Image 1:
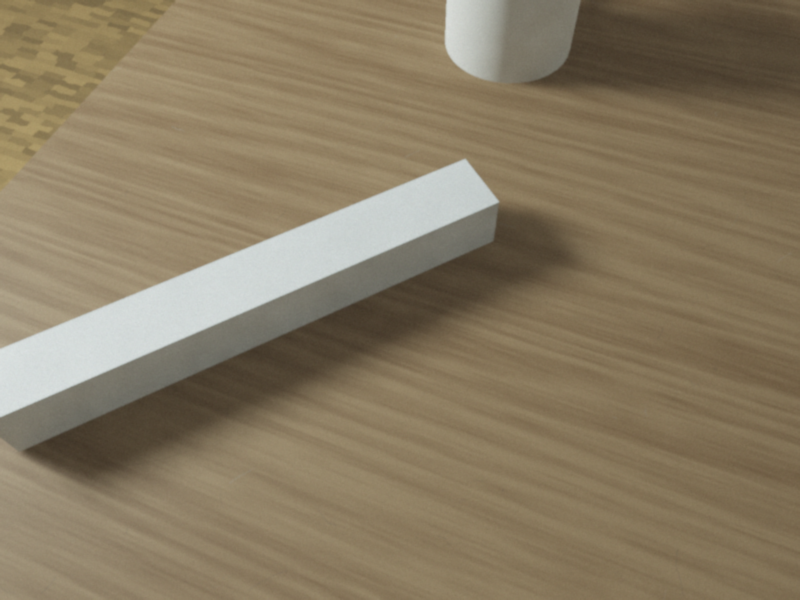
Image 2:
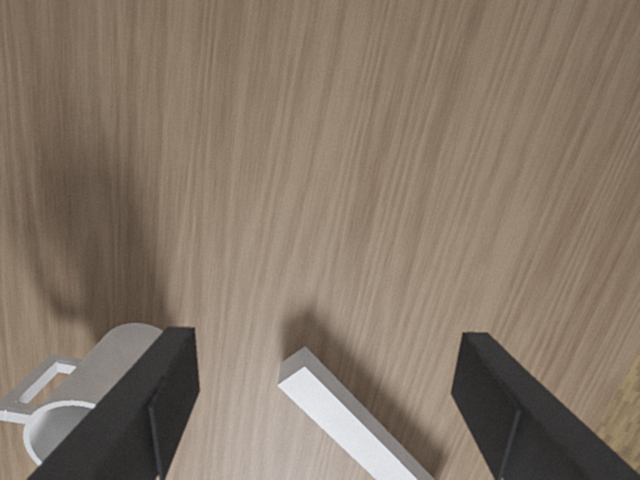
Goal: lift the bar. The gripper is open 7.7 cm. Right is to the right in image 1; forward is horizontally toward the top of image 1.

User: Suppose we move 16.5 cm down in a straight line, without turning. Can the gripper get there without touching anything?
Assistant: Yes
